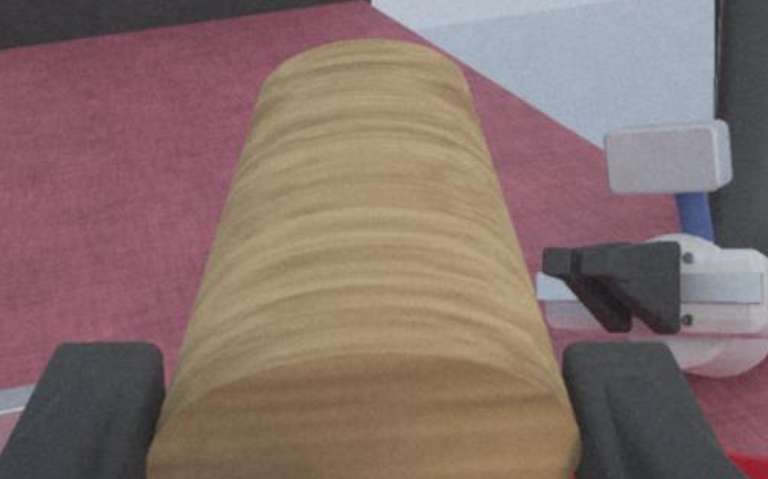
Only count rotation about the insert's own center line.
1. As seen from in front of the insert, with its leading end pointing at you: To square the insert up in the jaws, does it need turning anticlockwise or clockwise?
Anticlockwise
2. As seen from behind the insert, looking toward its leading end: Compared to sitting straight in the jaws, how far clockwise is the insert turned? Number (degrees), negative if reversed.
-5
